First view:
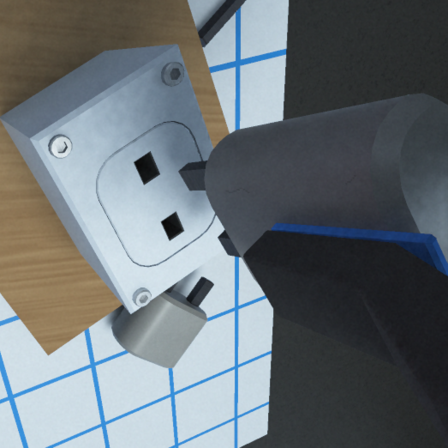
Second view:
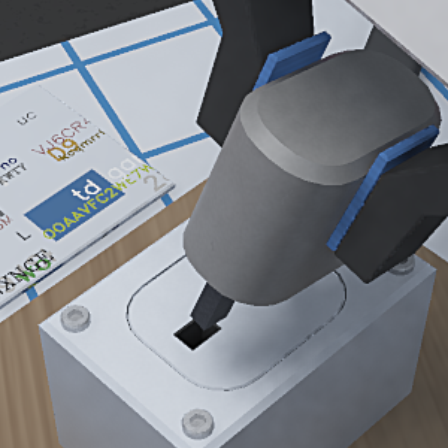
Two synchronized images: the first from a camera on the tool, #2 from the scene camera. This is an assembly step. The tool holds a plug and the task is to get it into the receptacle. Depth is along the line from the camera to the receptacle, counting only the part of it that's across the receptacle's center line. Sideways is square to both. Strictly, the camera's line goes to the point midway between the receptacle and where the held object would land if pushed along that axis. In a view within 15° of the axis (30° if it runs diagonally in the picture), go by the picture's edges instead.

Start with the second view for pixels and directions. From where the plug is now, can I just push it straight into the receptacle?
Not yet. Tilt the plug's tail end 18° to the left, pivoting on its tip. Shift the plug 2 mm to the left and 7 mm further from the camera. Then push it straight in.
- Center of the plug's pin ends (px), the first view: (206,209)
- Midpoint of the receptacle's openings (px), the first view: (160,198)
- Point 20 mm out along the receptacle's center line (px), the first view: (207,224)
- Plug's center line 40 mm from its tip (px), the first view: (383,218)
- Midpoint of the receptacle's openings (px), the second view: (236,301)
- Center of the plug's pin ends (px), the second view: (246,294)
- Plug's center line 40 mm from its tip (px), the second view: (326,147)
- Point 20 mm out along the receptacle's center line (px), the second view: (237,234)
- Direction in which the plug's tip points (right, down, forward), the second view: [-0.27, 0.61, 0.75]
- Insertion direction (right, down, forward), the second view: [0.05, 0.63, 0.77]
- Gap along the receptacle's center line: 11 mm
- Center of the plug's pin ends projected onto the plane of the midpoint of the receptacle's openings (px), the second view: (245,329)
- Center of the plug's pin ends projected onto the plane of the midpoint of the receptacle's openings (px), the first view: (182,197)
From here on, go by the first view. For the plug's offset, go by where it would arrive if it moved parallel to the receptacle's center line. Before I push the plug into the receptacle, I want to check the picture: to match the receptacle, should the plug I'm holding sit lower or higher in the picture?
lower
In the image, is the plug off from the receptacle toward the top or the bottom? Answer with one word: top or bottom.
top
